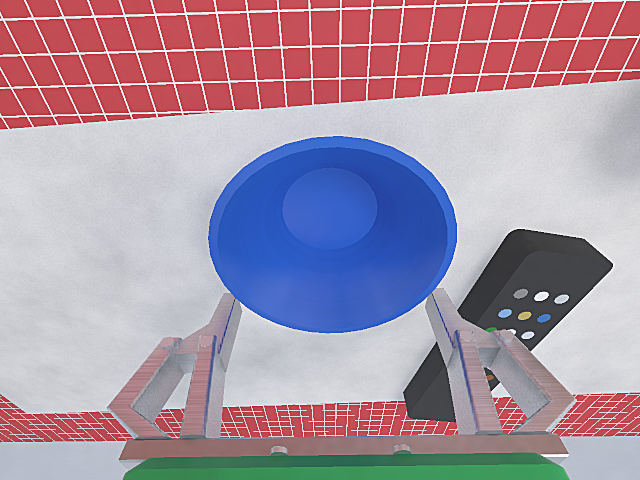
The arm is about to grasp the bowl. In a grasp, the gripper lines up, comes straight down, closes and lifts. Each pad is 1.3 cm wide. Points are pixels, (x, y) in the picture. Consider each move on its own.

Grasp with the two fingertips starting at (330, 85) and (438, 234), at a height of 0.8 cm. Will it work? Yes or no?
No

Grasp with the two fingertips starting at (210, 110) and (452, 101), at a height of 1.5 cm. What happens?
It slips out as the fingers close.
